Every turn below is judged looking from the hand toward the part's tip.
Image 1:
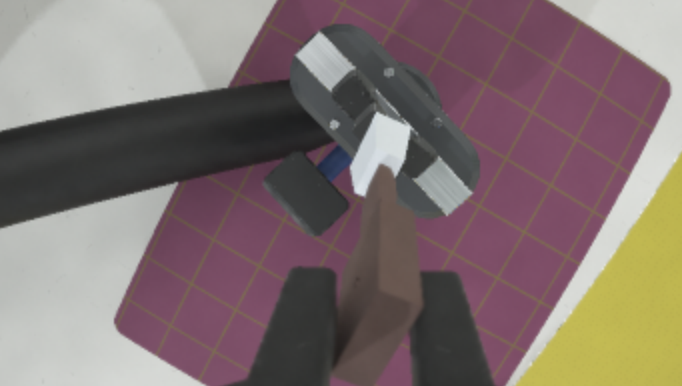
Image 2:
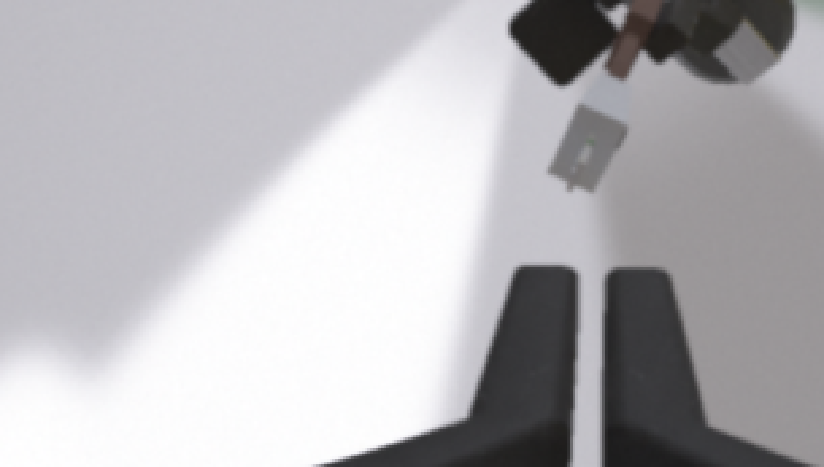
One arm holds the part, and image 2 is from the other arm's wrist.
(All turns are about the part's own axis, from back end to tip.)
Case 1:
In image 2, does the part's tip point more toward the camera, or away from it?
Toward

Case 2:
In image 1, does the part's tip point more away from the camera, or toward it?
Away

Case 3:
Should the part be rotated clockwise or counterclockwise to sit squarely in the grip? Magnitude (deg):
Counterclockwise, 23°
